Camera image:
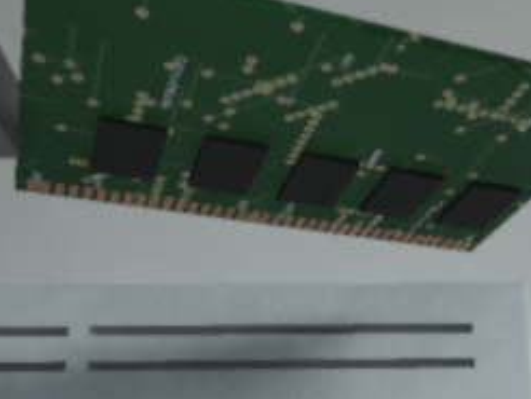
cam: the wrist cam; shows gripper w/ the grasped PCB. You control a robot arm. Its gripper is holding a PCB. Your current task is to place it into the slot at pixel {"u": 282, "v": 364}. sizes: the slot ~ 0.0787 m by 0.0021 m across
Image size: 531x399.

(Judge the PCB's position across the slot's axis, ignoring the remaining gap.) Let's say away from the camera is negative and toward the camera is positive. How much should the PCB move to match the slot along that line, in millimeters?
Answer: +13.7 mm
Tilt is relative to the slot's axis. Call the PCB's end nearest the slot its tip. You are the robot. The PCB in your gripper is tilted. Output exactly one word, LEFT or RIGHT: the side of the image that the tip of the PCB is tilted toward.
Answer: LEFT
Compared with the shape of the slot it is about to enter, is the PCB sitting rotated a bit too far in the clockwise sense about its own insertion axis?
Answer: No
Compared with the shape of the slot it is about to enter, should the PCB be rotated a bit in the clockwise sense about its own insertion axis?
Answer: Yes
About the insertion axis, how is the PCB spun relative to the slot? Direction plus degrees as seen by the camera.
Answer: CCW 3°
